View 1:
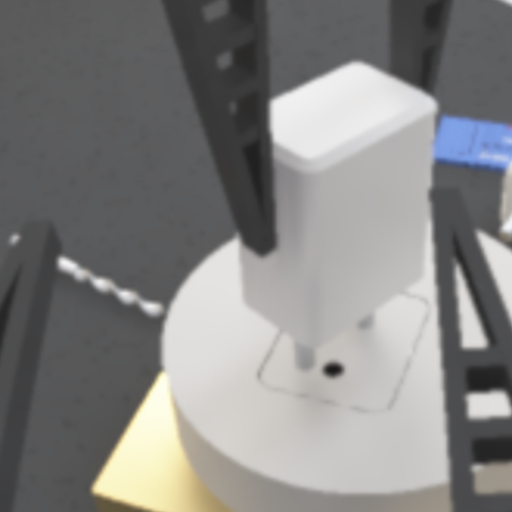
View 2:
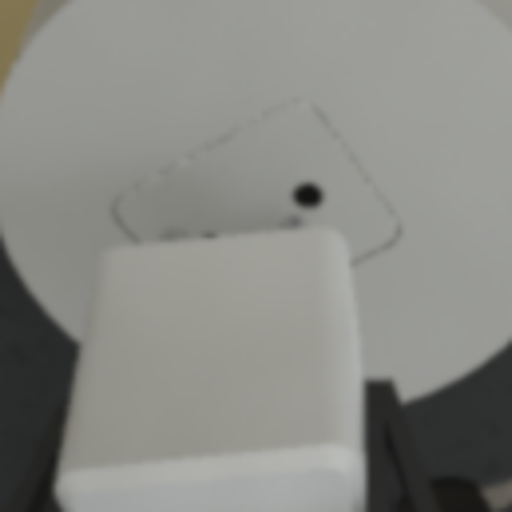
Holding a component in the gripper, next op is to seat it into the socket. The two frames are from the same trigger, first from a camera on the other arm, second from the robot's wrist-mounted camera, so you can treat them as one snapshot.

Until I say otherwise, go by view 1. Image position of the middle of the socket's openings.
x=346, y=340

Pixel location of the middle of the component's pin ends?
x=335, y=345

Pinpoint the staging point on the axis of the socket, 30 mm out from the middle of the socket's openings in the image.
x=345, y=238

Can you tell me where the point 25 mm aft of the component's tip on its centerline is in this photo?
x=335, y=256

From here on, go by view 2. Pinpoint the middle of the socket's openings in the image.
x=258, y=221

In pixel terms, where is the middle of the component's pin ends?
x=234, y=230

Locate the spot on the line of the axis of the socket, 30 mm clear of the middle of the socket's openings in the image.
x=248, y=352

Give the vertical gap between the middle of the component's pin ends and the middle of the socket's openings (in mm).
1

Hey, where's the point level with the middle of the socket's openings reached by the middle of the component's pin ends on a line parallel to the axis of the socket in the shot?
x=235, y=224

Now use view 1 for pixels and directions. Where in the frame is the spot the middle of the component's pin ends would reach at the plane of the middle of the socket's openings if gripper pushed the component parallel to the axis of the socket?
x=335, y=349

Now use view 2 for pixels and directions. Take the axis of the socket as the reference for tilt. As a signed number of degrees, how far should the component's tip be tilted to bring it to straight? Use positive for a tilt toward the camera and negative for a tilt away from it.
+2°

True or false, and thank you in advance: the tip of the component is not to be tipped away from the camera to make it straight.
True

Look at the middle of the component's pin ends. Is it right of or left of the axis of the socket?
Left

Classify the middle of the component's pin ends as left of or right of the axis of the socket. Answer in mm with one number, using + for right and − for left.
-4

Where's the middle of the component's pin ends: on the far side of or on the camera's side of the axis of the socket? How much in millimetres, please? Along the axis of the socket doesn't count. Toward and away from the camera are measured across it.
1 mm to the far side

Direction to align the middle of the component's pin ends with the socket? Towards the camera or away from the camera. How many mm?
1 mm towards

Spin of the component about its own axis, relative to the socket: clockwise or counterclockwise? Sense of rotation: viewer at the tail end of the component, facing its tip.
Clockwise

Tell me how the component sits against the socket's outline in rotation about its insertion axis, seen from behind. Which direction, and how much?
Clockwise, 26 degrees
